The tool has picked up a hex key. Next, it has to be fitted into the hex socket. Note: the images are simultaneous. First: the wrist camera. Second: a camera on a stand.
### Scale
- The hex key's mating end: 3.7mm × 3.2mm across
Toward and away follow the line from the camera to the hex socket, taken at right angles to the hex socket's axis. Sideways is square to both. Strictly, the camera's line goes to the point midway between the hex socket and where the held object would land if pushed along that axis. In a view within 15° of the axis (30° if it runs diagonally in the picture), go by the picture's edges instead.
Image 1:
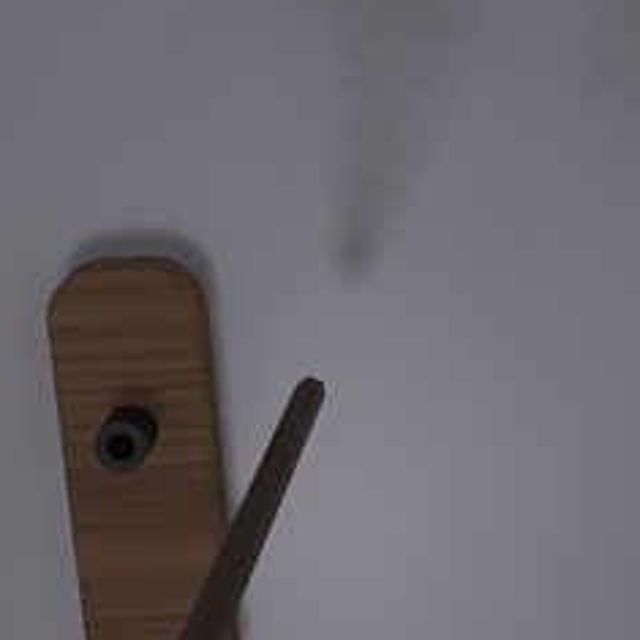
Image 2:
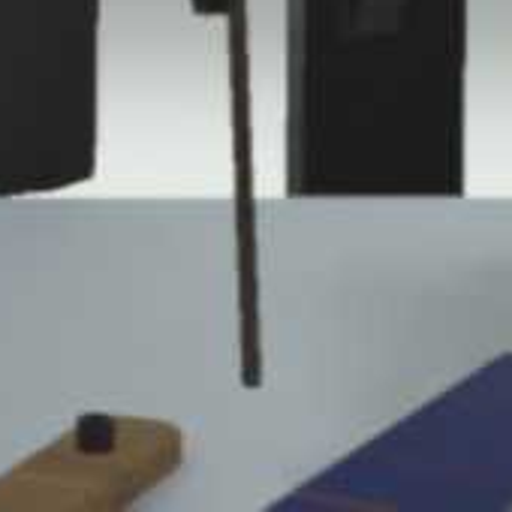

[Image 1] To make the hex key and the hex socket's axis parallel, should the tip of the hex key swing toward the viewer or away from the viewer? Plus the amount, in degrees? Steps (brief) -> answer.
If it were straight, the hex key would be seen about 23° from end-on
It's seen about 26° from end-on
Its back end leans 26 - 23 = 3° away from the viewer, so its tip points toward the viewer
=> 3° away
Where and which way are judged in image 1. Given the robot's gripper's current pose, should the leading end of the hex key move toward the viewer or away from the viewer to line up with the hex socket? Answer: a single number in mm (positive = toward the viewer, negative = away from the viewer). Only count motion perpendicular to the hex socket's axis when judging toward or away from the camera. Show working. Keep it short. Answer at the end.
Image 1: tip at (311, 389), hex socket at (120, 447)
Image 2: tip at (252, 385), hex socket at (95, 418)
Let g be the gap along the axis, d the offset away from image 1's camera, and s the offset to the right in image 1
s ≈ 17.0 mm
In image 1 it looks -16.7 mm out along the axis: 0.47 g + 0.88 d - 0.08 s = -16.7
In image 2 it looks 5.4 mm out along the axis: 0.96 g - 0.16 d - 0.23 s = 5.4
Solving: g = 6.2 mm, d = -20.8 mm
=> -20.8
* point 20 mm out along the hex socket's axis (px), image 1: (72, 521)
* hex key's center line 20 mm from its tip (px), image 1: (277, 467)
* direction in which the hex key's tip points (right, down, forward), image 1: [0.03, -0.29, 0.96]
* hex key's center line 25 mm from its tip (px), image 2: (246, 242)
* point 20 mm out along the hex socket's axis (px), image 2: (96, 302)
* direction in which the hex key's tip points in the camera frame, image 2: [0.04, 1.00, 0.06]
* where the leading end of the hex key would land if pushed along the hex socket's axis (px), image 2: (251, 421)
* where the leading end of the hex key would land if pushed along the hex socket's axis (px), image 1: (318, 370)
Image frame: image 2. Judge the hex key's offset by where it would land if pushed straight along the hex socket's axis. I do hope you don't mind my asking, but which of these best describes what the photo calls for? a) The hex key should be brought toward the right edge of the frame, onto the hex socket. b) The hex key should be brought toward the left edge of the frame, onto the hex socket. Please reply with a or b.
b
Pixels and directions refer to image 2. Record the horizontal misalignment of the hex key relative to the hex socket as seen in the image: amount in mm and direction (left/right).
26.9 mm right
